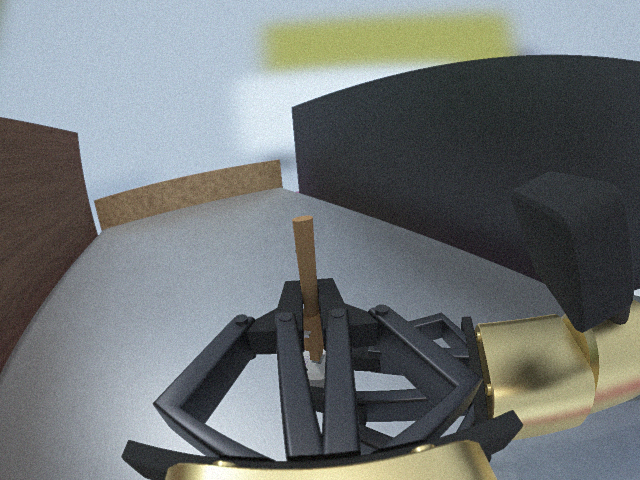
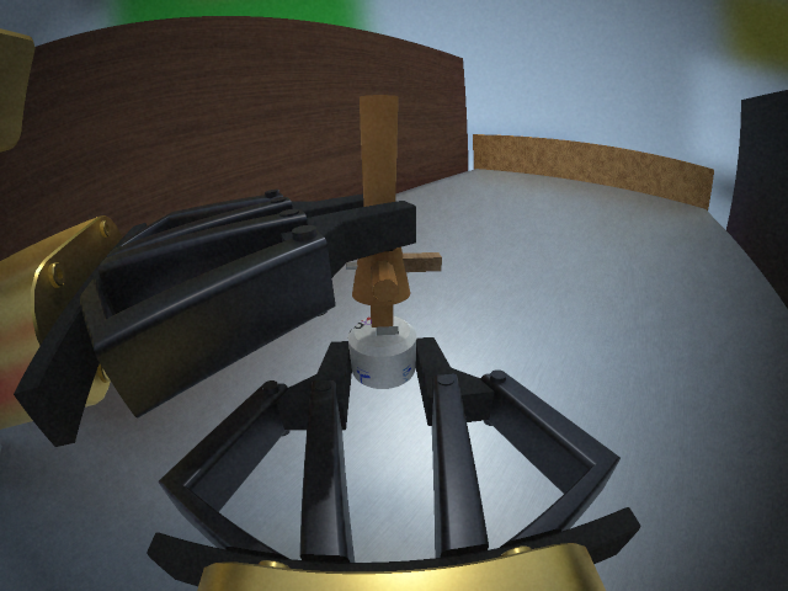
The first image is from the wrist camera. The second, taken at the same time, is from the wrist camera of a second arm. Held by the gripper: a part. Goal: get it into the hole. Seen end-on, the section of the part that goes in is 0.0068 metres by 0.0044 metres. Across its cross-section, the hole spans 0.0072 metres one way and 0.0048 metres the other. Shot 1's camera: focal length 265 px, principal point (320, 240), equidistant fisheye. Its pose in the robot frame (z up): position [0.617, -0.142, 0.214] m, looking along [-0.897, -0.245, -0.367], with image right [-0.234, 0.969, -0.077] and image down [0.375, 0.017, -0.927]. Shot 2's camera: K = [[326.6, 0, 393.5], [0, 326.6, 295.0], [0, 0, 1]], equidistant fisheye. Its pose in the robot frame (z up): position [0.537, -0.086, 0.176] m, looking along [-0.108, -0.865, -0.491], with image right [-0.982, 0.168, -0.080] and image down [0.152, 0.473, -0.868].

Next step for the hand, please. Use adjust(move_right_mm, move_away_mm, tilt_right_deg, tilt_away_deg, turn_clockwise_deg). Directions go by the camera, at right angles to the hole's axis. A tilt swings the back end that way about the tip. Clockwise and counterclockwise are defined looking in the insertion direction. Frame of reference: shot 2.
adjust(1.7, 0.0, -1, -1, 3)

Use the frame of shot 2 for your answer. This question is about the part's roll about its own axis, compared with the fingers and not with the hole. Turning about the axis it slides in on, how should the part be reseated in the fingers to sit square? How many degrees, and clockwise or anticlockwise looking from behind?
22 degrees anticlockwise

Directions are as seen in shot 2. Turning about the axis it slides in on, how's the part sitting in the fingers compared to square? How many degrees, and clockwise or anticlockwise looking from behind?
22 degrees clockwise
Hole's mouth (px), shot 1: (318, 358)
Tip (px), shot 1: (316, 356)
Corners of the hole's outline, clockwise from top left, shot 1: (316, 352), (325, 354), (320, 364), (311, 362)
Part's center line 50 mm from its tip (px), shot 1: (306, 261)
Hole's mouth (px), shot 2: (387, 330)
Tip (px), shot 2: (381, 323)
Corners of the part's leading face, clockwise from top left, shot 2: (370, 320), (391, 319), (393, 326), (371, 327)
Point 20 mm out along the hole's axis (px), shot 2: (385, 274)
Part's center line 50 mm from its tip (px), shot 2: (379, 161)
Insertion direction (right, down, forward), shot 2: [0.02, 0.87, 0.48]
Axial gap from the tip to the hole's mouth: 2.9 mm
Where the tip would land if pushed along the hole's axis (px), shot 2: (382, 330)
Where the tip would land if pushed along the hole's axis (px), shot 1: (317, 360)

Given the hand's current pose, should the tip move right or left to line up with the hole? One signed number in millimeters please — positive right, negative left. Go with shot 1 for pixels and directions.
+0.7

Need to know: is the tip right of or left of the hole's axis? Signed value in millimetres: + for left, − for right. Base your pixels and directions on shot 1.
+0.7
